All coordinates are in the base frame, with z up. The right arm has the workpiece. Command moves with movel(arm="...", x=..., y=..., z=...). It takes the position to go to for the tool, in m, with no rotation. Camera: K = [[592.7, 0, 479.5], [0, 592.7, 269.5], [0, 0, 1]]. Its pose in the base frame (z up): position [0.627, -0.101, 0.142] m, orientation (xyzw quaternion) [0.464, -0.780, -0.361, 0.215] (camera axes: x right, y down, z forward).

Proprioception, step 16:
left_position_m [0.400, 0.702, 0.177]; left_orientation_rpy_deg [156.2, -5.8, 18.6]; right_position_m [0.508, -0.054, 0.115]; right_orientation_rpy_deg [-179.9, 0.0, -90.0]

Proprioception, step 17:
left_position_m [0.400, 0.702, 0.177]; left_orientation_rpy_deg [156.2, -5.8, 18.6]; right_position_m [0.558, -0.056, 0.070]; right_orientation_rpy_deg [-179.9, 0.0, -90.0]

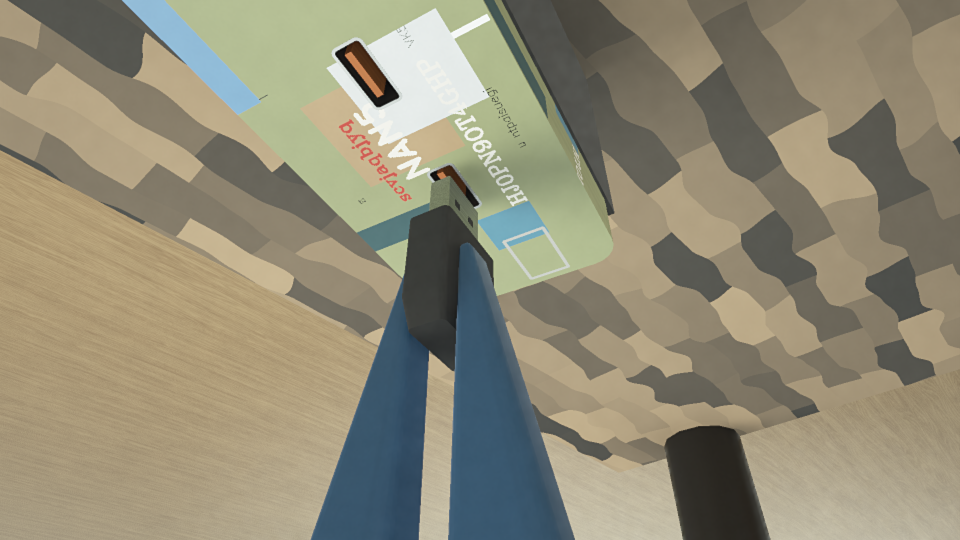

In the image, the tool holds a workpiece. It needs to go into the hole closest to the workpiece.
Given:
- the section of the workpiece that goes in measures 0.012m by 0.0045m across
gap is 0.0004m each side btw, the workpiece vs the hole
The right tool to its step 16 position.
movel(arm="right", x=0.508, y=-0.054, z=0.115)
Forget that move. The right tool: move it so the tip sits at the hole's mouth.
movel(arm="right", x=0.558, y=-0.056, z=0.067)
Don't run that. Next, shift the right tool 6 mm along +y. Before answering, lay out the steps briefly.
Now at [0.558, -0.056, 0.070]
Move by [0.000, 0.006, 0.000]
x: 0.558 + 0.000 = 0.558
y: -0.056 + 0.006 = -0.050
z: 0.070 + 0.000 = 0.070
Final answer: movel(arm="right", x=0.558, y=-0.050, z=0.070)
